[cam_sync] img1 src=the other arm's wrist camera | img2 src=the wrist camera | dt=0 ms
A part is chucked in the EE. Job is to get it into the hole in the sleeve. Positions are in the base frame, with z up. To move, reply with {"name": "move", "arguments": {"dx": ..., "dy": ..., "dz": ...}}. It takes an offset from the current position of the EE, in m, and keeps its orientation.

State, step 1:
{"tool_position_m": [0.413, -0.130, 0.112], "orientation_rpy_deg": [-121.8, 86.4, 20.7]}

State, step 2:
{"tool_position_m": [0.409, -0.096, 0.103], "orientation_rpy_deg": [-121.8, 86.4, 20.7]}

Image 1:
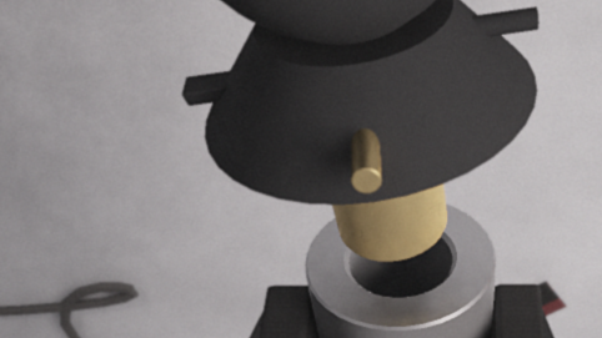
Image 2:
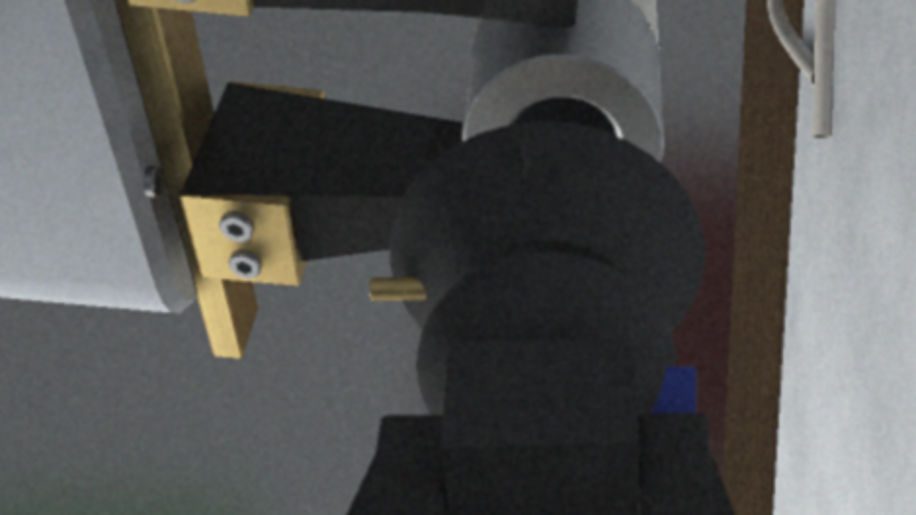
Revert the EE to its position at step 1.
{"name": "move", "arguments": {"dx": 0.004, "dy": -0.034, "dz": 0.009}}
